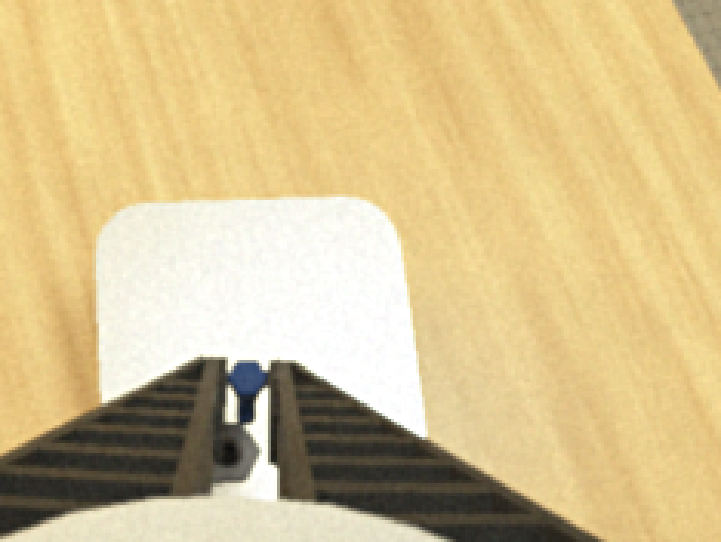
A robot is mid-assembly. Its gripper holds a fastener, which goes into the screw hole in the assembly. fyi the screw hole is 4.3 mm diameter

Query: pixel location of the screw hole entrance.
(227, 452)
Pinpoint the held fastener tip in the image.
(246, 415)
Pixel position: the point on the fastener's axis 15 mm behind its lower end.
(247, 385)
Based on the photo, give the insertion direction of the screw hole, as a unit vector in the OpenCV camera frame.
[-0.19, 0.40, 0.89]
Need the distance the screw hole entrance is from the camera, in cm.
19.3 cm
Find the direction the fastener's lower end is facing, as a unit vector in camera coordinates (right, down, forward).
[-0.11, 0.53, 0.84]
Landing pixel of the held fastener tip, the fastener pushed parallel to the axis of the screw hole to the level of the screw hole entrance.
(243, 421)
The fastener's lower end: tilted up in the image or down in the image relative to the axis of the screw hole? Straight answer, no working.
Down
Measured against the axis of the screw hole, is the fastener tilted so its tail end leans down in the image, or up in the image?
Up
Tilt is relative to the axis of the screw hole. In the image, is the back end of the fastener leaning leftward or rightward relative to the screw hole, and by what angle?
Leftward, 4.8°
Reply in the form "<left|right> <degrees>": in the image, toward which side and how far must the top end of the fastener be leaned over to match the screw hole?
right 4.8
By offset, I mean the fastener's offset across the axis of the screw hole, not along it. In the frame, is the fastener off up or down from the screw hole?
up
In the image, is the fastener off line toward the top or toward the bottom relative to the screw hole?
Toward the top
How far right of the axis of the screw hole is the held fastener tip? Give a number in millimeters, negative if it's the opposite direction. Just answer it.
2.8
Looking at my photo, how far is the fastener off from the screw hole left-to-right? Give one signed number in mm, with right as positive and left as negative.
+2.8 mm
